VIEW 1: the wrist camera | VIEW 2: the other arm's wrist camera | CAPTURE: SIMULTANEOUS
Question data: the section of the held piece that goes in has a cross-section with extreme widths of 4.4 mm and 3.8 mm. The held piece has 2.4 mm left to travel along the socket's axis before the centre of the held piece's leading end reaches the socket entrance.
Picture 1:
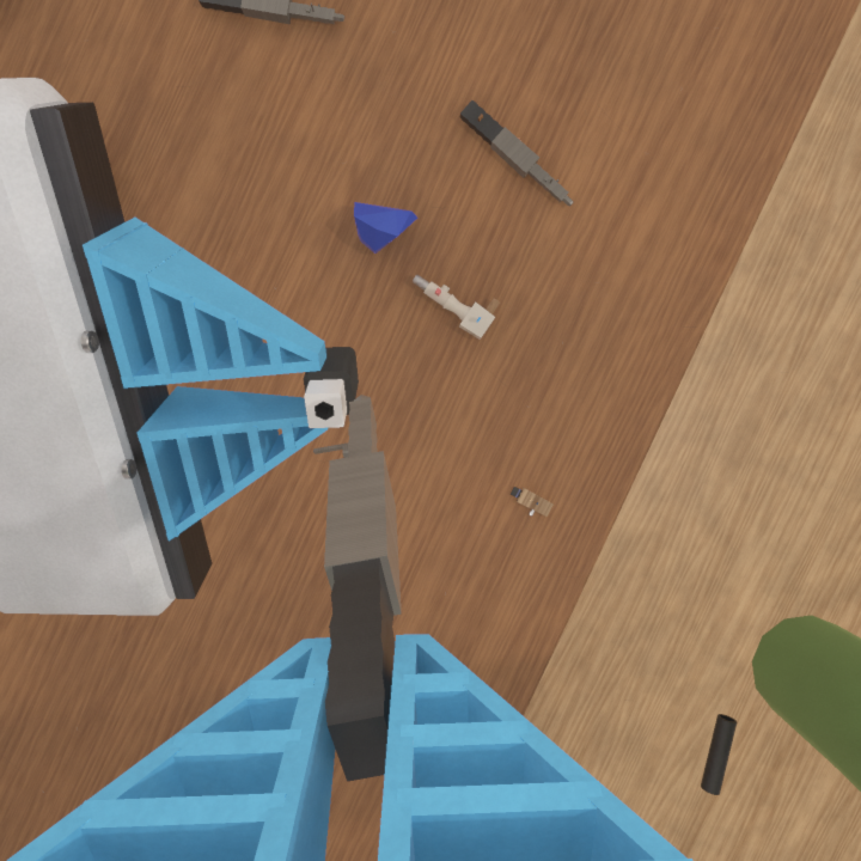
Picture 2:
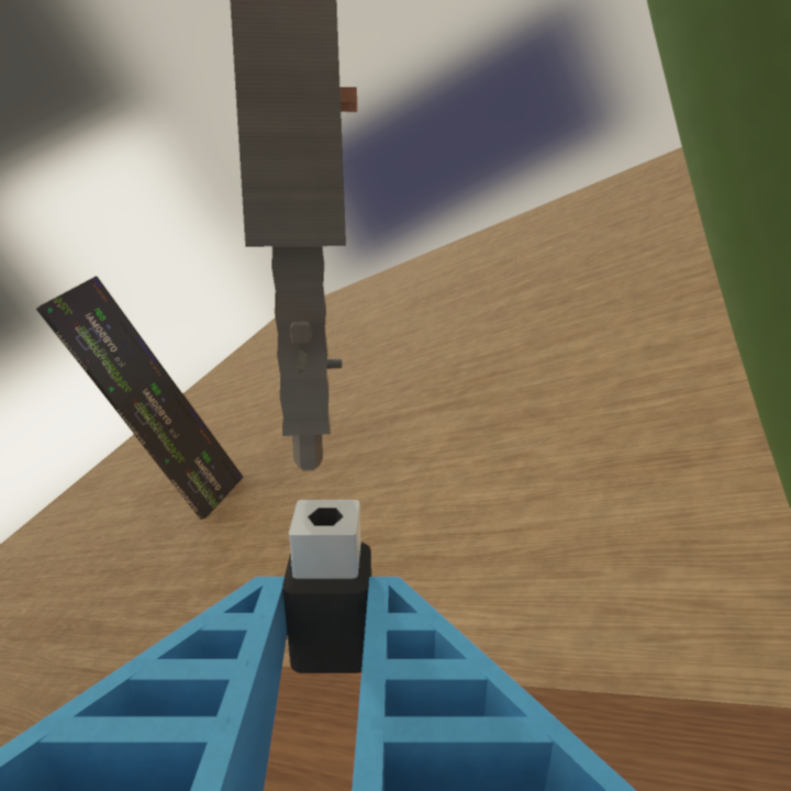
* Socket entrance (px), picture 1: (324, 410)
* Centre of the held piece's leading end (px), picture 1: (363, 400)
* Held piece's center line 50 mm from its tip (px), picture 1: (363, 545)
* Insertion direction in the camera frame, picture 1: [-0.02, -0.49, 0.87]
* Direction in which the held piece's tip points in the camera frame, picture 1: [-0.09, -0.49, 0.87]
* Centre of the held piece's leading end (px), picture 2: (308, 466)
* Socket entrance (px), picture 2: (325, 516)
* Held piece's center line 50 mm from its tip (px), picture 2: (290, 99)
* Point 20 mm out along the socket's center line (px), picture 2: (317, 382)
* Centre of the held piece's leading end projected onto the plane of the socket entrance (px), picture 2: (309, 480)
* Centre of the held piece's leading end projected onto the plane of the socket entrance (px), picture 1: (363, 395)

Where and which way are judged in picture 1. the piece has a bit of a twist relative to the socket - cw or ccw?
ccw

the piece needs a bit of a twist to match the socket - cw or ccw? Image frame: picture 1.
cw

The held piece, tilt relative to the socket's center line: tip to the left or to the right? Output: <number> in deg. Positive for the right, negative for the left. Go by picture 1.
-4.3

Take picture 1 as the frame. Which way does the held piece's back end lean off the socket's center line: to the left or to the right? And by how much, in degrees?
Right, 4.3°

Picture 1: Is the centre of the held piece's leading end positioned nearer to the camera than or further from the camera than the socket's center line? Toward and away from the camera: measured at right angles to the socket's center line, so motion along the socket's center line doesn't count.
Nearer

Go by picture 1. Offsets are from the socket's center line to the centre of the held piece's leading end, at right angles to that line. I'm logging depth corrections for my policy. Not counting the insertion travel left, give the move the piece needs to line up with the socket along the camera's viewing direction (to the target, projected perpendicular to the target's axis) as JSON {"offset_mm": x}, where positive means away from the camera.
{"offset_mm": 5.9}

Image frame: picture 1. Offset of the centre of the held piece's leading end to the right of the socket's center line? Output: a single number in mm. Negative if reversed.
8.0

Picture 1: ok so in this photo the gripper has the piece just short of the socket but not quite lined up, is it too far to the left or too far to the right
too far to the right

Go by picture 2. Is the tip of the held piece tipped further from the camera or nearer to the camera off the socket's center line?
Nearer
